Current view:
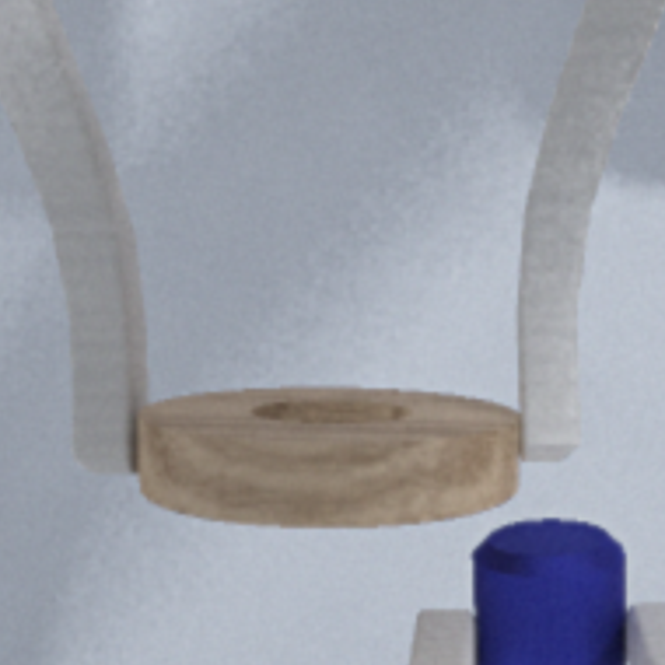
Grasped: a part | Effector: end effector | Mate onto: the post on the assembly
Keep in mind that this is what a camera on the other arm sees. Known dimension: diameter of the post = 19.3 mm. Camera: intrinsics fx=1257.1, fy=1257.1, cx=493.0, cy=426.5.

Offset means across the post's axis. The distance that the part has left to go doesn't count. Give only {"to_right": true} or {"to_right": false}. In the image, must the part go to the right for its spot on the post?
{"to_right": true}
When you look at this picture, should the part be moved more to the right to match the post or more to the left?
right
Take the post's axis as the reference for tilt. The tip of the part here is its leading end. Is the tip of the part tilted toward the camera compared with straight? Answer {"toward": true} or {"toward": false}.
{"toward": true}
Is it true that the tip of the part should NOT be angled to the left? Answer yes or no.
yes
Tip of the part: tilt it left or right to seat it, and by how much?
Right by 3°
